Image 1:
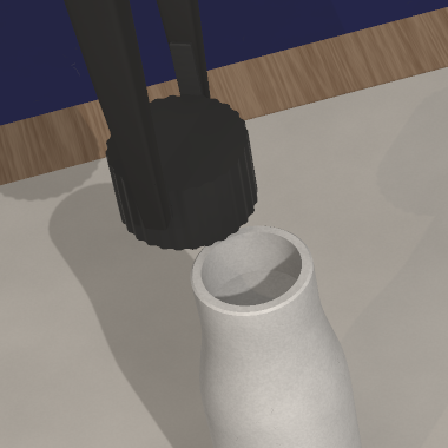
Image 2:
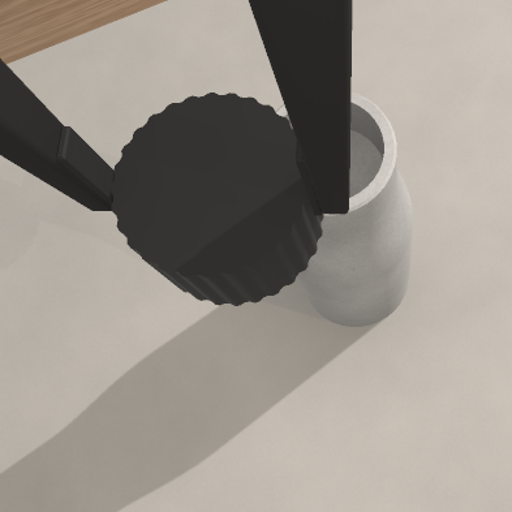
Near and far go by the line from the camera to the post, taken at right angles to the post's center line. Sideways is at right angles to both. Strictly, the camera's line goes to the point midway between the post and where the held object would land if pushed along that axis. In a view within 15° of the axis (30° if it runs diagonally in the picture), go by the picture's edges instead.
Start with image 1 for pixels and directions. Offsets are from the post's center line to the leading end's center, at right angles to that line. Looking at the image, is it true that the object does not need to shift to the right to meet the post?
No
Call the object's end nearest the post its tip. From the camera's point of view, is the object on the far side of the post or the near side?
The far side
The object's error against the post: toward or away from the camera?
Away
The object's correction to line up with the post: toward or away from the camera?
Toward
